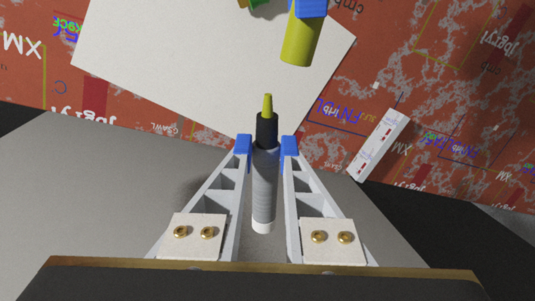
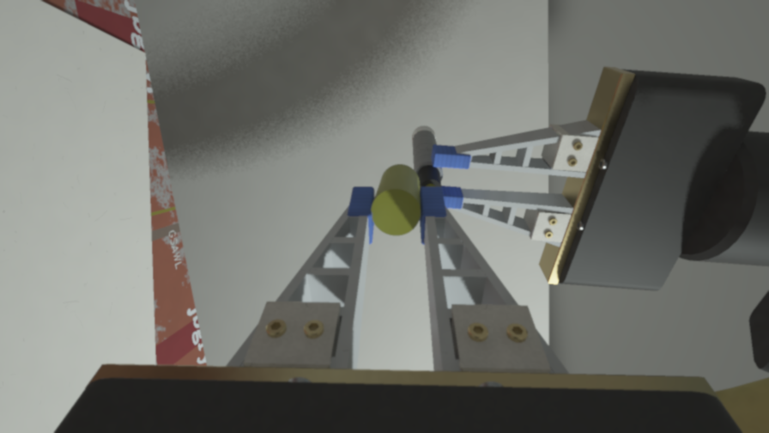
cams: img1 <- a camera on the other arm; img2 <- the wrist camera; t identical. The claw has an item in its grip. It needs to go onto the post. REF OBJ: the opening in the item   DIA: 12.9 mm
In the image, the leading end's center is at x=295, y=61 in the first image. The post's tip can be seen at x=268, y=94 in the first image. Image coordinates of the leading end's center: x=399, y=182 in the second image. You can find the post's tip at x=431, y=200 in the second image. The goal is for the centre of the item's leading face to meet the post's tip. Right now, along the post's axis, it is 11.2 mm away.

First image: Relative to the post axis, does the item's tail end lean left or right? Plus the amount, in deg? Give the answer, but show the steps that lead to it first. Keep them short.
Leading end at x=295, y=61
10 mm back along its center line: x=300, y=40
If it were straight, that would be at x=296, y=40
The difference has a component of 3.7 px right
At about 2.11 px/mm, that's 3.7 / 2.11 = 1.8 mm
Its tail end leans asin(1.8 / 10) = 10° that way, so its leading end points left
Answer: Right, 10°

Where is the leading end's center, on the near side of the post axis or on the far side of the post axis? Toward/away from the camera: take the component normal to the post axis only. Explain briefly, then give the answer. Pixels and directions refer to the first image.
The first image: leading end at x=295, y=61, post at x=268, y=94
The second image: leading end at x=399, y=182, post at x=431, y=200
Let g be the gap along the axis, d the offset away from the first image's camera, and s the offset to the right in the first image
s ≈ 12.0 mm
In the first image it looks 16.2 mm out along the axis: 0.93 g + 0.37 d - 0.02 s = 16.2
In the second image it looks -12.1 mm across the axis (right is positive): -0.96 d + 0.28 s = -12.1
Solving: g = 11.3 mm, d = 16.1 mm
Answer: Far side

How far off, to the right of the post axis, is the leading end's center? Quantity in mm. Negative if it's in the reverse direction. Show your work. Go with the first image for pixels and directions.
Leading end at x=295, y=61, post at x=268, y=94
Gap along the axis ≈ 11.2 mm
Pushed straight on, it lands at x=293, y=84
Its miss has a component of 24.3 px right
Scale that way ≈ 2.03 px/mm
Offset = 24.3 / 2.03 = 12.0 mm
Answer: 12.0
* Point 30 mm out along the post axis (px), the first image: x=270, y=24
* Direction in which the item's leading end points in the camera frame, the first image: [-0.21, 0.83, 0.51]
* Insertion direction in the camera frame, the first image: [-0.03, 0.83, 0.55]
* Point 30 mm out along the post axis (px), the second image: x=436, y=235
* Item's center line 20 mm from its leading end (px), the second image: x=398, y=196
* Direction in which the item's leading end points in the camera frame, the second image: [0.07, -0.34, 0.94]
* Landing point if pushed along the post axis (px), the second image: x=400, y=172

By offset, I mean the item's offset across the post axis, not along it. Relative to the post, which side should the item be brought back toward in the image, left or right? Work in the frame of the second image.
Right

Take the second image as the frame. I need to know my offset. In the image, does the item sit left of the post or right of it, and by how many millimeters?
Left of it, 13.4 mm
